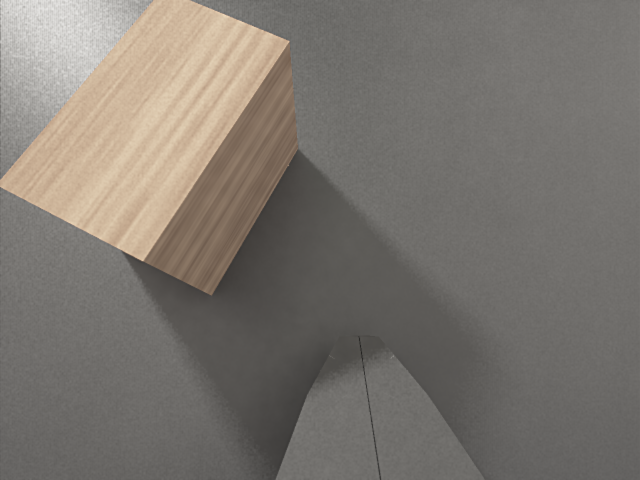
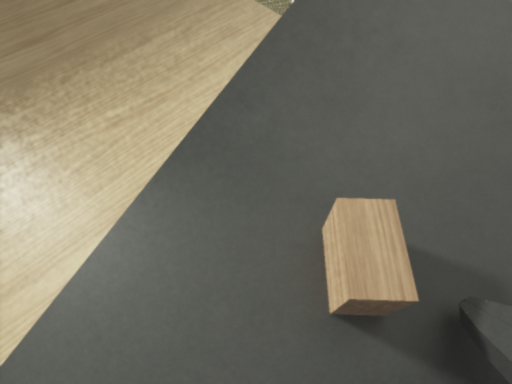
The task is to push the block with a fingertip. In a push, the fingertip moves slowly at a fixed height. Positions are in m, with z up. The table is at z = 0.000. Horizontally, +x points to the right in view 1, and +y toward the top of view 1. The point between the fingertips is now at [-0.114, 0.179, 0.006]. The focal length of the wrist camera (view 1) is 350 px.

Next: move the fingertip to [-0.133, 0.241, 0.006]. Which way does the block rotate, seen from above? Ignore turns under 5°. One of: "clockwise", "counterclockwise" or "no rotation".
counterclockwise
